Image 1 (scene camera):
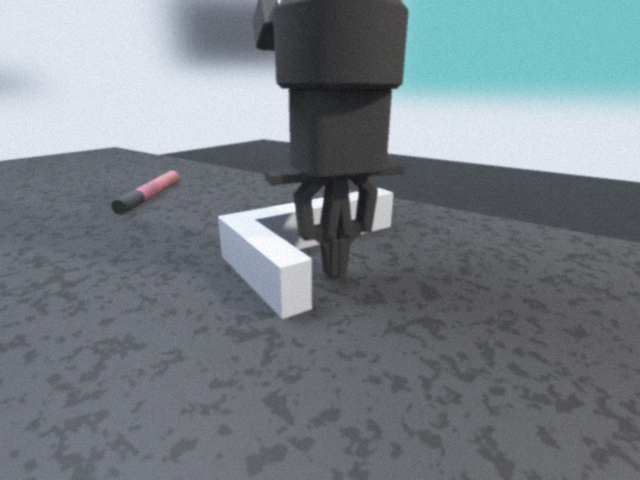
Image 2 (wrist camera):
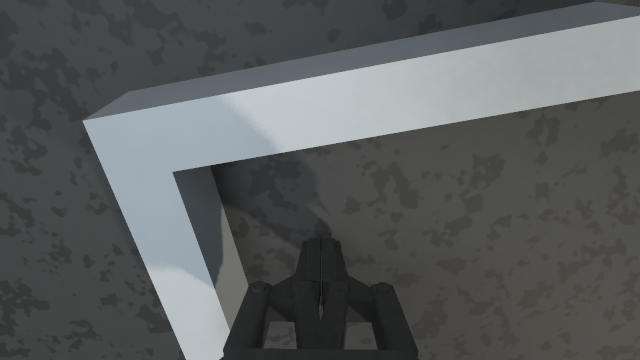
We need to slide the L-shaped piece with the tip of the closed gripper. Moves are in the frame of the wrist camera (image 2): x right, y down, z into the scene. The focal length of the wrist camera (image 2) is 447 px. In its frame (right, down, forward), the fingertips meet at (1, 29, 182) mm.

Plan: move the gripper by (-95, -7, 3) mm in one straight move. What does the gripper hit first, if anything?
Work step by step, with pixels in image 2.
Path of the gripper's tip: (321, 250) to (91, 232)
Height above the table: 4 mm to -1 mm
After 10 mm, a finger hits the L-shaped piece at (221, 309).
Answer: The L-shaped piece
